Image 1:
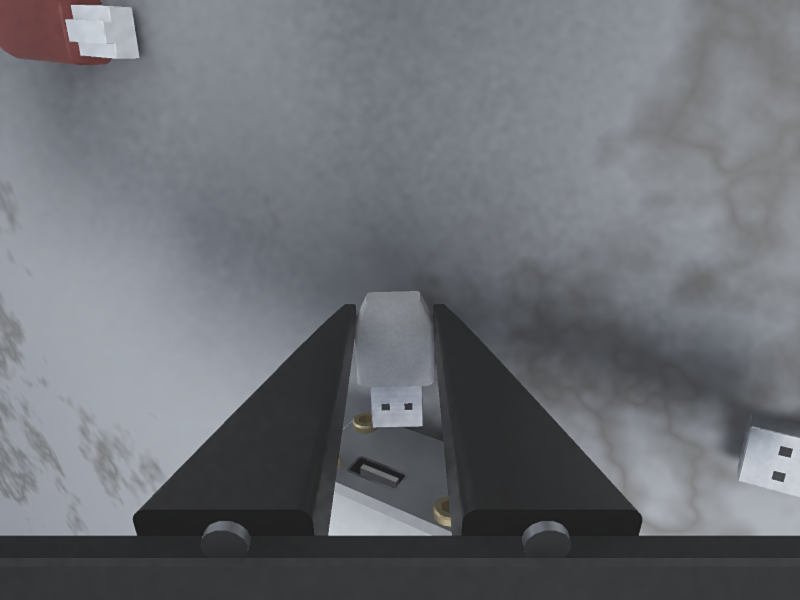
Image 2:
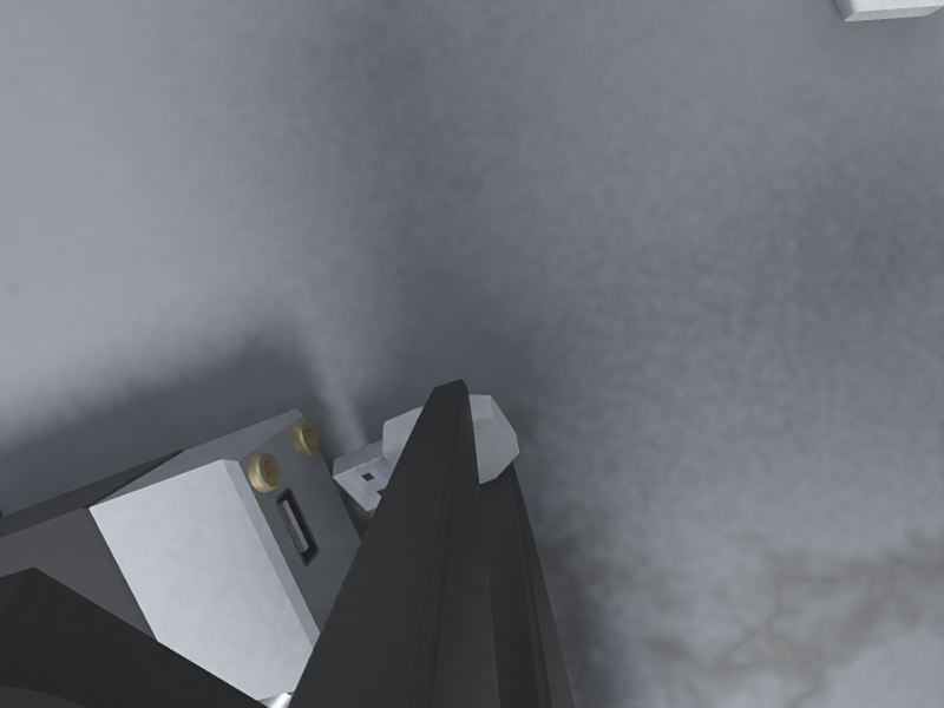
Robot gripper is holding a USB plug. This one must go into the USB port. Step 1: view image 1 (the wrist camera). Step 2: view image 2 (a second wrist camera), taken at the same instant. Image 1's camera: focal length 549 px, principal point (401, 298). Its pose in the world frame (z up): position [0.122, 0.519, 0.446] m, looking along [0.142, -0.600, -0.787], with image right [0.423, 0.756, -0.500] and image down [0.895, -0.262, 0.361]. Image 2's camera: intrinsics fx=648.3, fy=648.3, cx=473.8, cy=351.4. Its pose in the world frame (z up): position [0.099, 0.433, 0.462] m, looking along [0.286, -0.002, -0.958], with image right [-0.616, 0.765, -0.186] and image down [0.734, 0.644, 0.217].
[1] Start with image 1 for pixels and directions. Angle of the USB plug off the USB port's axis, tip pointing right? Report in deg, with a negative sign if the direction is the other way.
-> 1
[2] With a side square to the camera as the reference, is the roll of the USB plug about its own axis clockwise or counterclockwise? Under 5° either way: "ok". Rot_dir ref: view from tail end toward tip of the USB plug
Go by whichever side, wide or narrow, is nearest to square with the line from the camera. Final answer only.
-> ok
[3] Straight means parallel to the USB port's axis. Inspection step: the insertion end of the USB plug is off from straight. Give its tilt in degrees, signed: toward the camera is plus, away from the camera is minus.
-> 3°
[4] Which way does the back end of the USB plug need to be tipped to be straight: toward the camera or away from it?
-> The back end needs to be tipped toward the camera.
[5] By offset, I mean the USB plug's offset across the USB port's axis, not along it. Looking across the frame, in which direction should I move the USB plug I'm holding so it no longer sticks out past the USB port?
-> To the left.
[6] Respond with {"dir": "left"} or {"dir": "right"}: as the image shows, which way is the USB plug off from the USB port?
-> {"dir": "right"}
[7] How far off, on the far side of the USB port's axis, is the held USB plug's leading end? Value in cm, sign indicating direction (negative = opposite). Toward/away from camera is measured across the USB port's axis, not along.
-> 1.0
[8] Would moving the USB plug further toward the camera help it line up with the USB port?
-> Yes
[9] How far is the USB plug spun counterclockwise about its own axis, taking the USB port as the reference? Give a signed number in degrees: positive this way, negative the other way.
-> 30
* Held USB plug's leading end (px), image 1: (397, 422)
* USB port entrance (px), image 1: (377, 472)
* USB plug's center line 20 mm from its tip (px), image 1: (395, 347)
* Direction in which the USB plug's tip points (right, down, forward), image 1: [0.03, 0.93, 0.36]
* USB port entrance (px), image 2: (297, 526)
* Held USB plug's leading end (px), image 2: (350, 485)
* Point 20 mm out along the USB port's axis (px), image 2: (396, 494)
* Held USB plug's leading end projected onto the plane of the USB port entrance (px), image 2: (321, 495)
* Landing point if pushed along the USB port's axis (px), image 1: (398, 444)
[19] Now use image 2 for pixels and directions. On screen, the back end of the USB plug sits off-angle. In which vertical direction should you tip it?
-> Down
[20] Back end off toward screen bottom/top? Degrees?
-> Toward screen top, 3°
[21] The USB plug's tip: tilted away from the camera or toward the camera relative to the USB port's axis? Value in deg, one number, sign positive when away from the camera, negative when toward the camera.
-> -1
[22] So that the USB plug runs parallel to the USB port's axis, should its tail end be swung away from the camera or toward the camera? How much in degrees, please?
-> Toward, 1°
